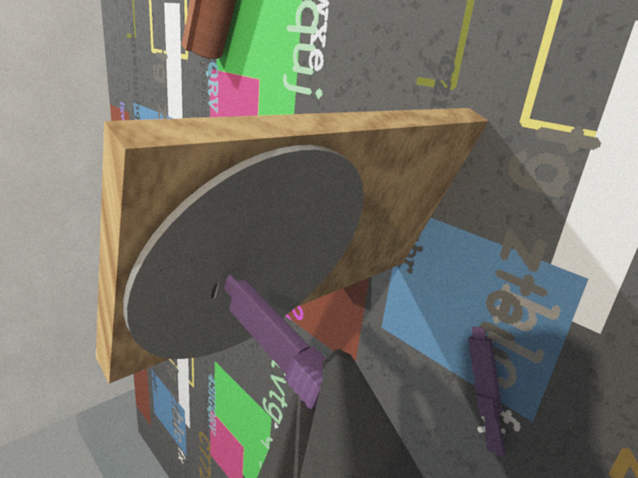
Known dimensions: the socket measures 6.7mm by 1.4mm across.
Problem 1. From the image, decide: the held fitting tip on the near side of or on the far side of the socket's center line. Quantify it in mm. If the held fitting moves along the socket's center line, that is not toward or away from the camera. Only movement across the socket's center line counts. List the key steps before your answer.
Tip at [226, 283], socket at [214, 291]
Gap along the axis ≈ 2.3 mm
Pushed straight in, it lands at [222, 277]
Its miss has a component of 6.3 px to the near side
Scale that way ≈ 1.89 px/mm
Offset = 6.3 / 1.89 = 3.3 mm
Answer: near side, 3.3 mm

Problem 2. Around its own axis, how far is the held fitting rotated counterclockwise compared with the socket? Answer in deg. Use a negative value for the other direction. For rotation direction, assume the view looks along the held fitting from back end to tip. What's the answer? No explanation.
-1

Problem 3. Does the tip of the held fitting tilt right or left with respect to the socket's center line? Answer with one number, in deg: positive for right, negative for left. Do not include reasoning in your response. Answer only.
-4

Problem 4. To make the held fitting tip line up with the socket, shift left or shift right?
left

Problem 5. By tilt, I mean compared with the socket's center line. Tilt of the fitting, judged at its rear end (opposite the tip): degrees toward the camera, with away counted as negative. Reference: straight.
5°

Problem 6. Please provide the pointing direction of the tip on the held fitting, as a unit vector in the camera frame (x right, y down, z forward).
[-0.65, -0.55, 0.52]

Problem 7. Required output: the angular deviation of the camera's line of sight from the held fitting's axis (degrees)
54 deg

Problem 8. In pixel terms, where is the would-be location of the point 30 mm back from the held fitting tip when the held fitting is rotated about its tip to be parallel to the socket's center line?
[289, 366]
